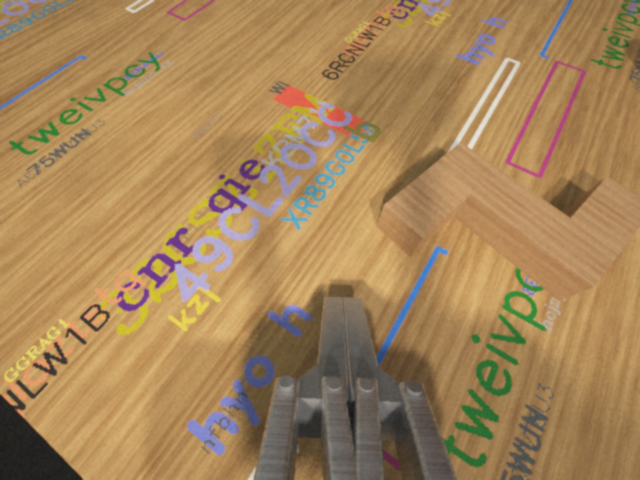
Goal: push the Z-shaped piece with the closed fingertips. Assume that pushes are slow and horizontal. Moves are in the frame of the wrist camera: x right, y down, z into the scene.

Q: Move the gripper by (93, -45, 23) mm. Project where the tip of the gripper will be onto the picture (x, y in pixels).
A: (507, 222)

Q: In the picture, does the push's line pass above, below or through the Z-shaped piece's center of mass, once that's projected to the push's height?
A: Through it

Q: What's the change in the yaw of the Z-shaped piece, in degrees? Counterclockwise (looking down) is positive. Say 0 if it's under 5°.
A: 0
